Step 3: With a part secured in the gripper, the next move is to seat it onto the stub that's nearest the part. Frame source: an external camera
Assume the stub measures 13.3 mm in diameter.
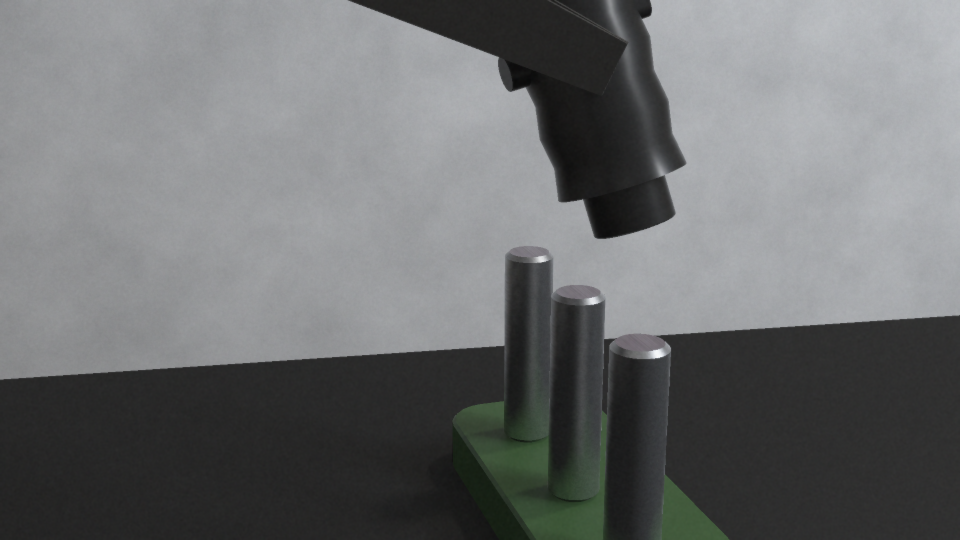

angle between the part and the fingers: 47°
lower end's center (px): (635, 226)
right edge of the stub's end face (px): (665, 343)
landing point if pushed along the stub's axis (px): (630, 334)
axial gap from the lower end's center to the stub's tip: 24.8 mm
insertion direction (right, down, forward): [0.00, 0.95, 0.30]
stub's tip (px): (640, 342)
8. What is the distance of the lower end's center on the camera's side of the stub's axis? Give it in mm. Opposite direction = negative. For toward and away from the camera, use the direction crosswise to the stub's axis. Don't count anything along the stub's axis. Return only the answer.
-4.6
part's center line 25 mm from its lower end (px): (601, 113)
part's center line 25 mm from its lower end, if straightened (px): (639, 109)
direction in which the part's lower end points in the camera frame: [0.30, 0.94, 0.14]
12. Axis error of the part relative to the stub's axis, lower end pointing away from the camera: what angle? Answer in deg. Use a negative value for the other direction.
-6
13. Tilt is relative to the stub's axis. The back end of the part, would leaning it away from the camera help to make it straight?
No
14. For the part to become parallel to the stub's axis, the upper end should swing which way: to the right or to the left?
right
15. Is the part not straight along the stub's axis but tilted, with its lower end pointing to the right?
yes
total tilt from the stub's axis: 19°
